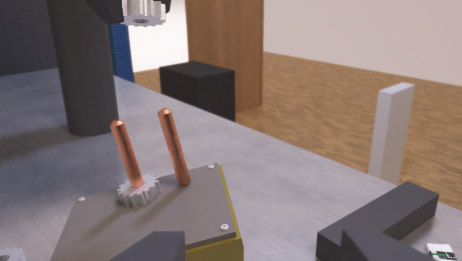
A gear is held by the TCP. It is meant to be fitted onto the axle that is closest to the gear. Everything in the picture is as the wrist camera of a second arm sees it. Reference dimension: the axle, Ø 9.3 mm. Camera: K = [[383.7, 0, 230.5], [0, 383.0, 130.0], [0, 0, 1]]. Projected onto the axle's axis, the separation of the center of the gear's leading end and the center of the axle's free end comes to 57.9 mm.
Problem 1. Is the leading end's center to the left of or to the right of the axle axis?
Right
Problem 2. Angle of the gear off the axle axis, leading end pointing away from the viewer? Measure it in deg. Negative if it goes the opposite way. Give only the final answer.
-20
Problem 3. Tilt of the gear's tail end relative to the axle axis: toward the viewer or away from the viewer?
Away
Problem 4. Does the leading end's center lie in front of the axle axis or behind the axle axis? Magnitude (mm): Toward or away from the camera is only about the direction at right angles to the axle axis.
Can't tell exactly from this view: somewhere between 7 mm in front and 3 mm behind. A closer look or another angle would help.
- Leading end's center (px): (141, 21)
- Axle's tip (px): (163, 109)
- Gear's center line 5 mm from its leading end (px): (140, 12)
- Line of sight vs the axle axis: 73 degrees
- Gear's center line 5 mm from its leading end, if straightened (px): (138, 12)
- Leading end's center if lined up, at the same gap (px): (138, 21)
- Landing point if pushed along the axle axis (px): (166, 109)
